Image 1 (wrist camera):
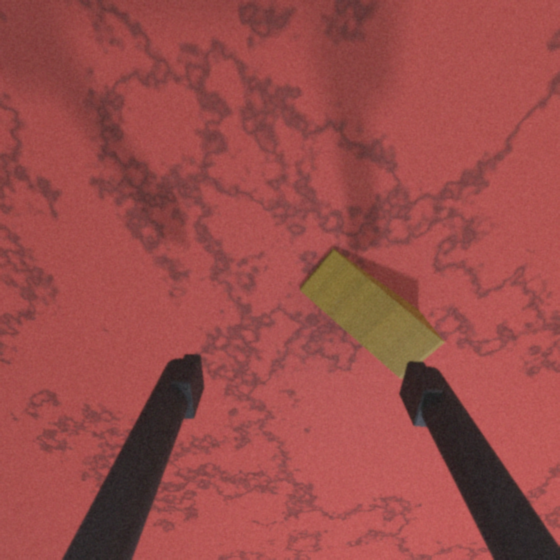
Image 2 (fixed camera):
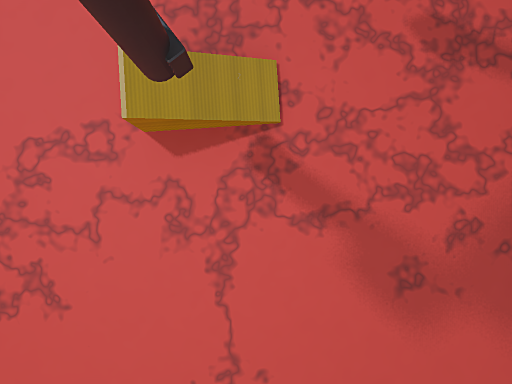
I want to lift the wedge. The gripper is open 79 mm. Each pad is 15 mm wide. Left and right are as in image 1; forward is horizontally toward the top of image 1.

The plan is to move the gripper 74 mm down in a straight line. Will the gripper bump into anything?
Yes
